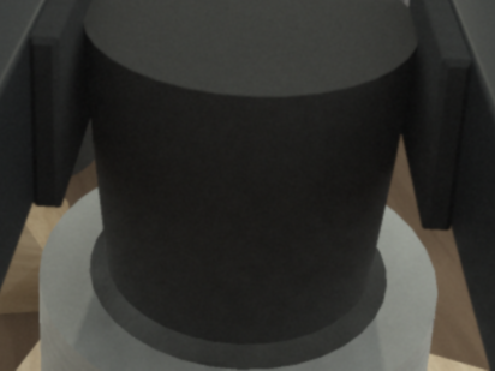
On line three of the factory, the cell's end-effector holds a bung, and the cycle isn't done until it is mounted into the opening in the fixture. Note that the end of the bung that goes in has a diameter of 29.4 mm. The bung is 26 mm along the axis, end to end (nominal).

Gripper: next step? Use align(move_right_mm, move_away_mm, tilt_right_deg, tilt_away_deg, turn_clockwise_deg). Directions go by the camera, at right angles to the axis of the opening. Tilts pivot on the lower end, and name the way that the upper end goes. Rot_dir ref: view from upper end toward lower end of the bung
align(0.0, 0.0, 0, 0, 0)
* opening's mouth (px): (238, 261)
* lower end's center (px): (238, 251)
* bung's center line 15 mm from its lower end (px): (245, 122)
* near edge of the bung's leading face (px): (233, 343)
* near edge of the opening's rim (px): (232, 368)
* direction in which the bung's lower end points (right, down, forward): [-0.04, 0.94, 0.35]
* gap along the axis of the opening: 1 mm
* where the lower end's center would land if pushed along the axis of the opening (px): (238, 261)
